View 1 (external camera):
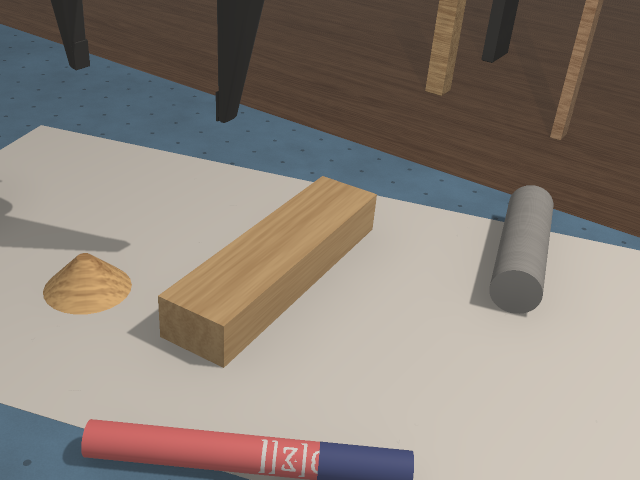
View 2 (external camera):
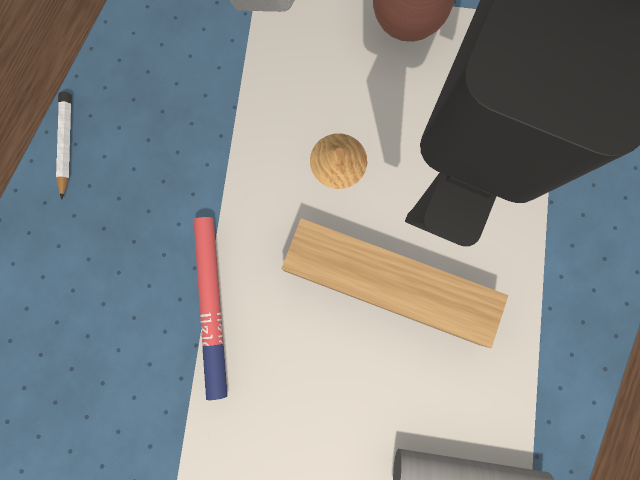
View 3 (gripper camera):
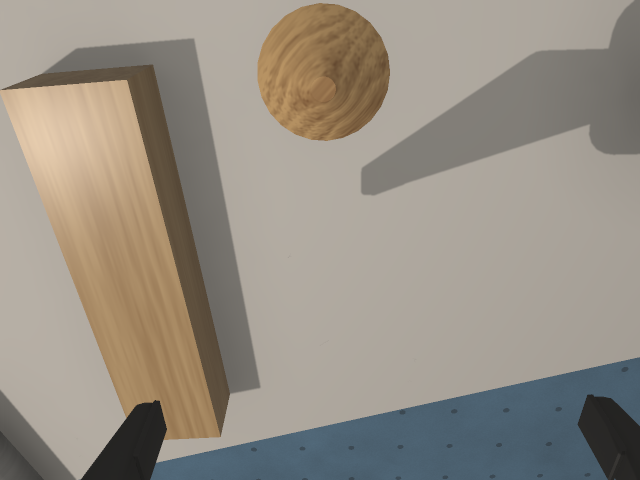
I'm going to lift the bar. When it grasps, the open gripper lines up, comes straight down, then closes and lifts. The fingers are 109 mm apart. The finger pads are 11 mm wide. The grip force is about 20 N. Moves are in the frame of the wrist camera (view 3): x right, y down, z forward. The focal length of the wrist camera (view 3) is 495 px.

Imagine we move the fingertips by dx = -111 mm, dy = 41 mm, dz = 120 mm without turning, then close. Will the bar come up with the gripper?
Yes

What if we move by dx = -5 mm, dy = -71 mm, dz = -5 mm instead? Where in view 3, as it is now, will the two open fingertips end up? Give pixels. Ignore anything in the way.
(136, 141) and (572, 130)

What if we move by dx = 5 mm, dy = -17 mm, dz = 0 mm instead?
(181, 351) and (599, 344)

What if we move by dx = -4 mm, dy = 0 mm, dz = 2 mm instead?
(152, 411) and (563, 406)

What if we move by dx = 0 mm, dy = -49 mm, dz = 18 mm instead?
(182, 229) and (549, 222)
